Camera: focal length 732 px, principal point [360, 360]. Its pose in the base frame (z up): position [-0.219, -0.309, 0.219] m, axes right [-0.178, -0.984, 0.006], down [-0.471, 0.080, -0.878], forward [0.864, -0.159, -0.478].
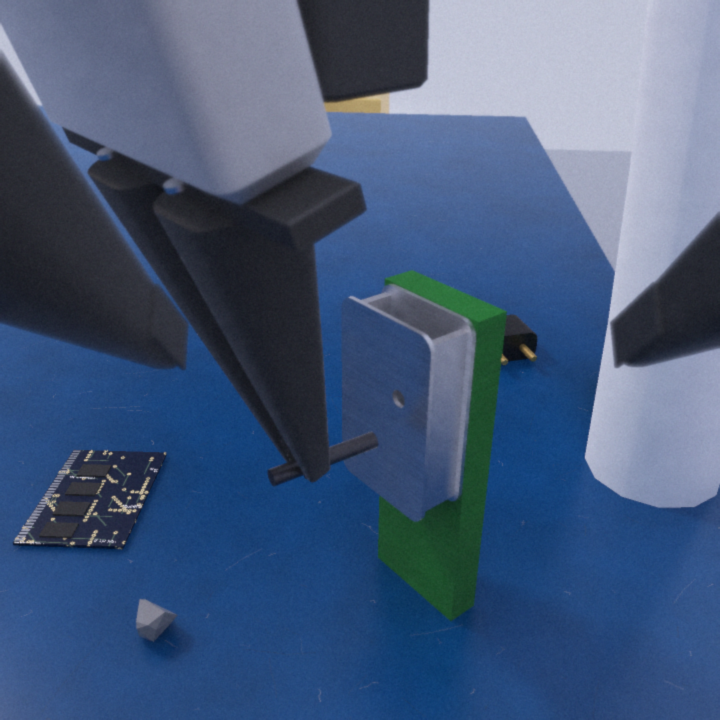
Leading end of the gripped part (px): [373, 439]
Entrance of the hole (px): [398, 398]
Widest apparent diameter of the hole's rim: 18 px
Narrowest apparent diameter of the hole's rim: 11 px
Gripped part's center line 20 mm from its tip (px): [317, 460]
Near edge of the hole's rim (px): [403, 396]
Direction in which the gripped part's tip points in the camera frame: [0.85, -0.27, 0.45]
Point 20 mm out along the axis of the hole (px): [348, 420]
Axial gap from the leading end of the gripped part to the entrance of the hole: 10 mm
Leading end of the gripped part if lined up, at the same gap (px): [375, 408]
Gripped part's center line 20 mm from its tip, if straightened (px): [322, 463]
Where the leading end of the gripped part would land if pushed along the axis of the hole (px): [396, 429]
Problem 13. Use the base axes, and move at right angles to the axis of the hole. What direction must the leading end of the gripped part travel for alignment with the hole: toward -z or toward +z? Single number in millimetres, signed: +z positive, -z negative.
12
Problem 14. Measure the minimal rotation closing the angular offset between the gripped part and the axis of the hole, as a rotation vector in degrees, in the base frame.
[1, 1, 7]
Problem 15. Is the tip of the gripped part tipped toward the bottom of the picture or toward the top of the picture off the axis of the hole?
Down
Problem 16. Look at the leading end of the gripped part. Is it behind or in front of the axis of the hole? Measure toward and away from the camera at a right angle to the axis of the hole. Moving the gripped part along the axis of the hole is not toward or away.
Behind
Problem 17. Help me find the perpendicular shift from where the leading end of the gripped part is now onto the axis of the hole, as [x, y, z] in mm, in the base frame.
[-0.3, -0.2, 11.7]
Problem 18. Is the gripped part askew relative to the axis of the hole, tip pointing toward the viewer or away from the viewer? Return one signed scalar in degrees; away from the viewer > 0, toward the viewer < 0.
-6
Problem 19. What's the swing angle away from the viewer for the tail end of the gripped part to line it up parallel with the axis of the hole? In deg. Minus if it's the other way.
-6
